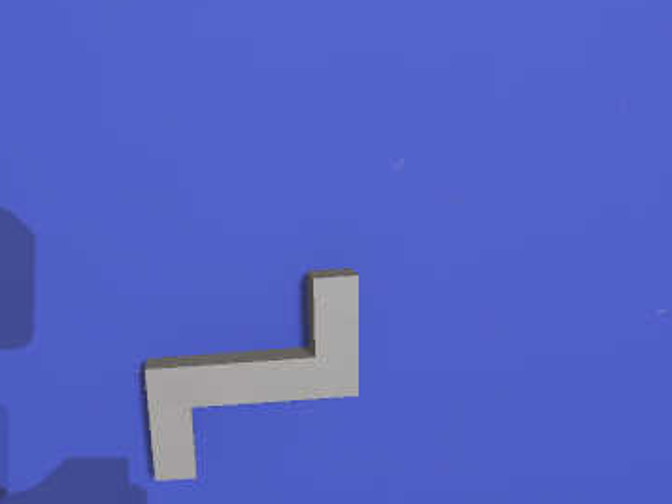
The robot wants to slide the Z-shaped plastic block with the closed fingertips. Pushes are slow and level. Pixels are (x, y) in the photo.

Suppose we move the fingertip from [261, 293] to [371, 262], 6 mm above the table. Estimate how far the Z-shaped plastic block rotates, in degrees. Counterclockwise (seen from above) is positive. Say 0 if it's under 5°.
-16
